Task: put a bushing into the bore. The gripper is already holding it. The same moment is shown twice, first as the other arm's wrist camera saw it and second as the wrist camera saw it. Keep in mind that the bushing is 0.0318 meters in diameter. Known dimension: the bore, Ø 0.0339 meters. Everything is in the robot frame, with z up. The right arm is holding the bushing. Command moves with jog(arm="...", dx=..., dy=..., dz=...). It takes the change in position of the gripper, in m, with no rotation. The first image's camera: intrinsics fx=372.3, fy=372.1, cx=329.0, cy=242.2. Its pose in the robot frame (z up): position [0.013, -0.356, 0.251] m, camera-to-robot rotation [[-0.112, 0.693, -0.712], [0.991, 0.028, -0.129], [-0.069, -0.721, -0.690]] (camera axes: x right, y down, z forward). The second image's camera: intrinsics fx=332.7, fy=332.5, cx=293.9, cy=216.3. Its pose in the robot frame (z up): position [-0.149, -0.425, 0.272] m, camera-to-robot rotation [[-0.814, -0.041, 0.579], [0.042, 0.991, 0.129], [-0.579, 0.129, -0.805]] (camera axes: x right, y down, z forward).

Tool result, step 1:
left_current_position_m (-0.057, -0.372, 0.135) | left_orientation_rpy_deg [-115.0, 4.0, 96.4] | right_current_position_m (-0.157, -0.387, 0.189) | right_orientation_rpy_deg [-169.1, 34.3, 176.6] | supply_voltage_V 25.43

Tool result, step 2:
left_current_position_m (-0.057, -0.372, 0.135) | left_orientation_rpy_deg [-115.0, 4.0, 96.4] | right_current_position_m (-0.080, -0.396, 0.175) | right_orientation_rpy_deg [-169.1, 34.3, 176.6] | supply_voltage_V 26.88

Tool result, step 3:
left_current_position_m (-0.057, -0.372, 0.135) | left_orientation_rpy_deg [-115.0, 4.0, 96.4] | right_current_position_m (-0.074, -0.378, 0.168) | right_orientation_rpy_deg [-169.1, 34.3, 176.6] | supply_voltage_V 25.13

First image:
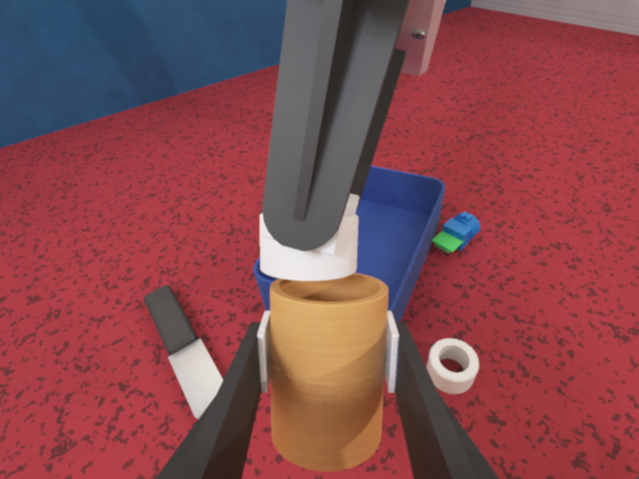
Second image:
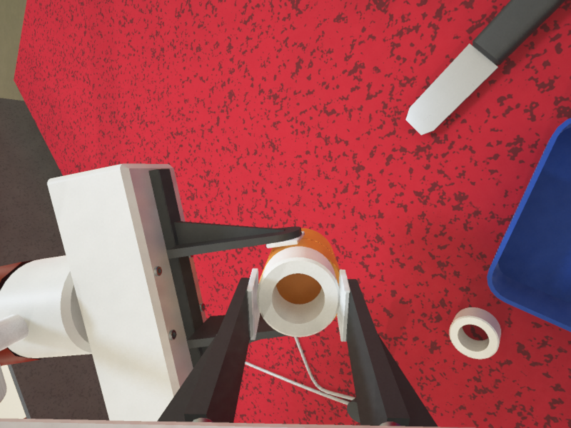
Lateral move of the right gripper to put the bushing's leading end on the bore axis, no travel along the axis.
jog(arm="right", dx=-0.001, dy=0.007, dz=0.000)
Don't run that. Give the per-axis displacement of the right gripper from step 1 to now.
(0.083, 0.009, -0.021)
